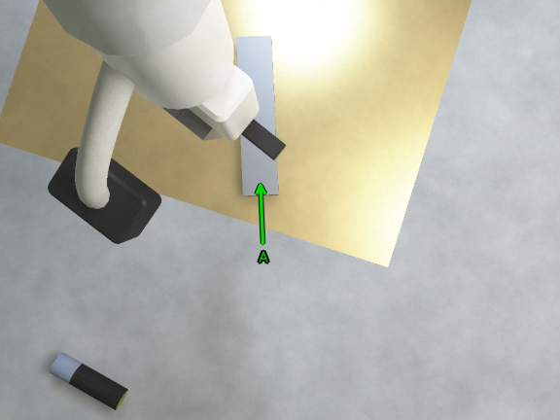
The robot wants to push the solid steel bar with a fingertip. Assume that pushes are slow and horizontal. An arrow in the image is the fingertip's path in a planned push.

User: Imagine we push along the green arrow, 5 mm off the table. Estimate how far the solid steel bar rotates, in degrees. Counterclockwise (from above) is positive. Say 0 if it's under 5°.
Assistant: 0
